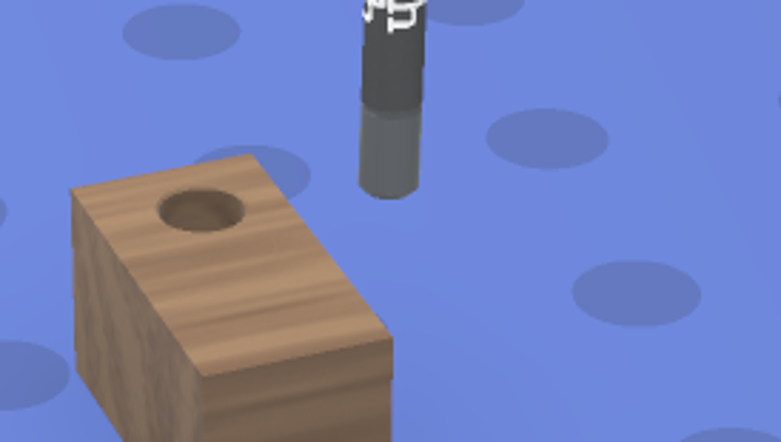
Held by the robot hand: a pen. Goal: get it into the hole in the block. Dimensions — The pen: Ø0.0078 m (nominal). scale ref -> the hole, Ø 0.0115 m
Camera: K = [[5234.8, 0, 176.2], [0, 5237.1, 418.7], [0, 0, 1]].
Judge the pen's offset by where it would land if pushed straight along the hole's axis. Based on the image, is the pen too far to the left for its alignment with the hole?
No
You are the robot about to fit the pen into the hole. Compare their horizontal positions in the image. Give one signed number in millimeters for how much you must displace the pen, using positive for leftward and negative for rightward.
+24.0 mm
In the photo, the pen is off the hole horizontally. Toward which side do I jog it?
The left side
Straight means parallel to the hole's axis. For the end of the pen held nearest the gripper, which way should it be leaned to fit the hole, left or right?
left
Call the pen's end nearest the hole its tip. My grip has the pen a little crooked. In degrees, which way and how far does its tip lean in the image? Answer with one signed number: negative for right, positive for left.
2°
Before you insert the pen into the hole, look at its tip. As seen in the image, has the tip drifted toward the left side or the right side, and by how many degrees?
The left side, 2 degrees
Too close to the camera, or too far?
Too close.
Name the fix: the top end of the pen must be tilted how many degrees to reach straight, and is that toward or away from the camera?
6 degrees toward the camera
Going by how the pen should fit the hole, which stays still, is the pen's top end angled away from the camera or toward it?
The top end is angled 6 degrees away from the camera.
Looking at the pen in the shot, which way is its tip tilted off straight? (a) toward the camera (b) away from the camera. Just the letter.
a
